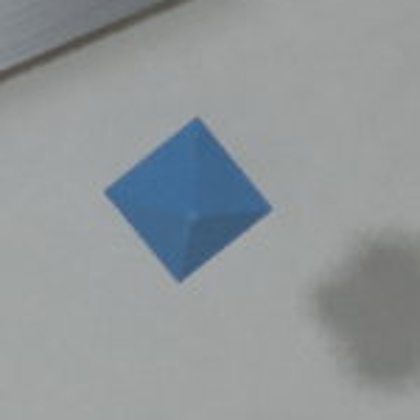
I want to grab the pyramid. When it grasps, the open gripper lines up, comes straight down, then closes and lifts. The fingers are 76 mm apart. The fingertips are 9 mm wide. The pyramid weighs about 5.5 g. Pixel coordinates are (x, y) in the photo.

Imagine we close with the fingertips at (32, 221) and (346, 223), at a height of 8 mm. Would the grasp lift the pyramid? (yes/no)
no
